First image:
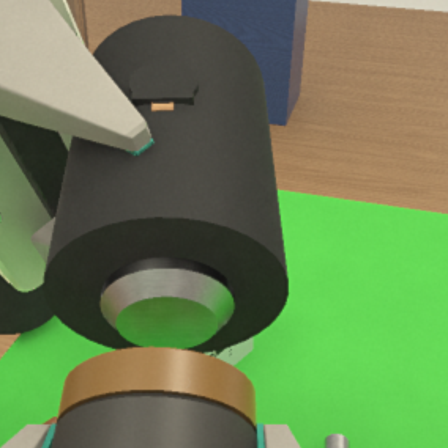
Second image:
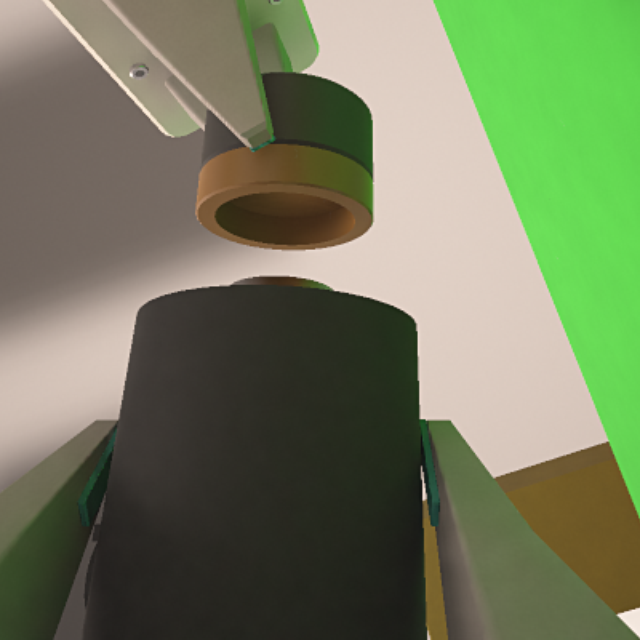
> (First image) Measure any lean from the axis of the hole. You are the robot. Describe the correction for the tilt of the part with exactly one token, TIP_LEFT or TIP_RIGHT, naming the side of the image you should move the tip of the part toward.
TIP_LEFT
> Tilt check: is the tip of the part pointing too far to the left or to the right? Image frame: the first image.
right
